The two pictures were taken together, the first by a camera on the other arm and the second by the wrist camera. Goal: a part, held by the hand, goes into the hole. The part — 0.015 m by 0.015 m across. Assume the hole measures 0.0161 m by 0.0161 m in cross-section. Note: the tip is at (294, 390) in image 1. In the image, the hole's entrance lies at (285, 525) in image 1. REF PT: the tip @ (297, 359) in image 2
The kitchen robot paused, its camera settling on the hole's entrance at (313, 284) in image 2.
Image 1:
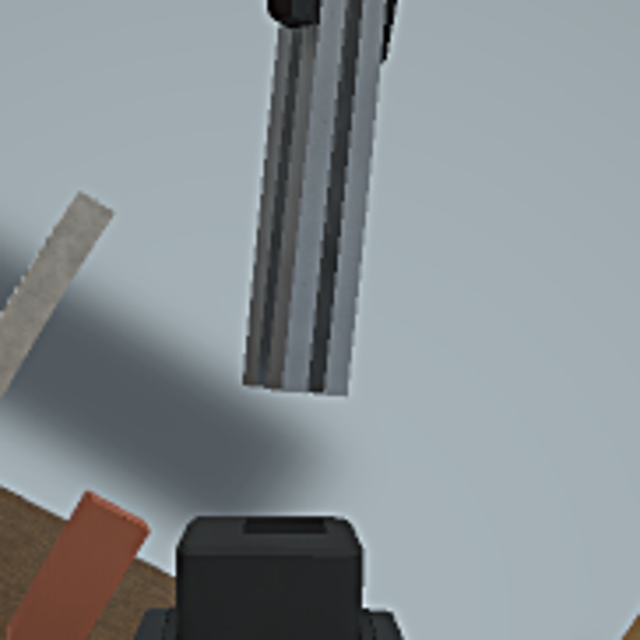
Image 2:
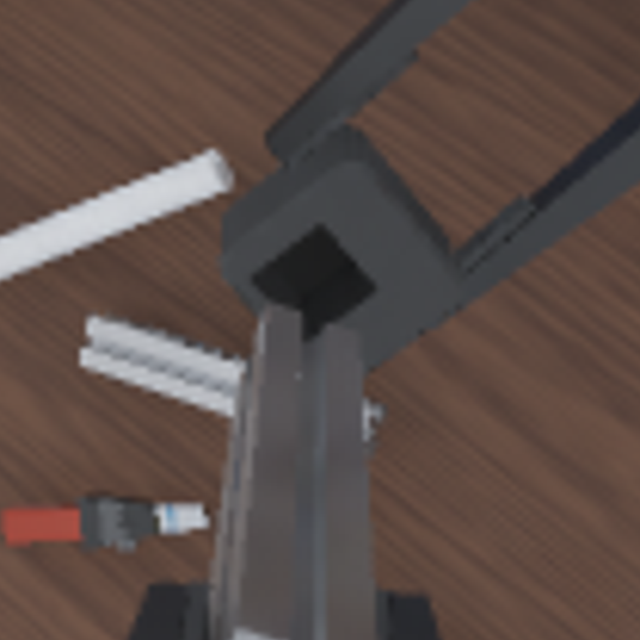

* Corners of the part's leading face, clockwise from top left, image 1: (242, 385), (304, 390), (347, 397), (281, 391)
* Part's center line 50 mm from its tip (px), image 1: (318, 144)
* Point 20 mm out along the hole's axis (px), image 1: (286, 424)
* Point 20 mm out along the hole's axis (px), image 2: (319, 334)
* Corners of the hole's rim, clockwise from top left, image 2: (247, 278), (321, 222), (379, 290), (306, 344)
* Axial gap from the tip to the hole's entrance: 26.4 mm
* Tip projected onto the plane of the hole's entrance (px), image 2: (291, 290)
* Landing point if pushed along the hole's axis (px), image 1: (292, 522)

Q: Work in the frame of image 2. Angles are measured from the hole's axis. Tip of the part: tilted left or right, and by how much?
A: Right by 3°

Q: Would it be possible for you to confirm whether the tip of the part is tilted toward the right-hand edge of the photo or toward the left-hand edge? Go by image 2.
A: It is tilted toward the right-hand edge.

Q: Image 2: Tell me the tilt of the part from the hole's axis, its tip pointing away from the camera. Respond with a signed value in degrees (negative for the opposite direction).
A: +4

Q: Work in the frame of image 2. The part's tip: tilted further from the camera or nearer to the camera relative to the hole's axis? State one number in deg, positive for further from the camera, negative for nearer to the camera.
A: +4

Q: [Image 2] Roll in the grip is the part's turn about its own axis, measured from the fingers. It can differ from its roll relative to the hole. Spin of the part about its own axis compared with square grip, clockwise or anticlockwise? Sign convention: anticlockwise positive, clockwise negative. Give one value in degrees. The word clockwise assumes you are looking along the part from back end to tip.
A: -18

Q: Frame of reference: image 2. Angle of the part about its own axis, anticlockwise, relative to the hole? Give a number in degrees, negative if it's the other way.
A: +31
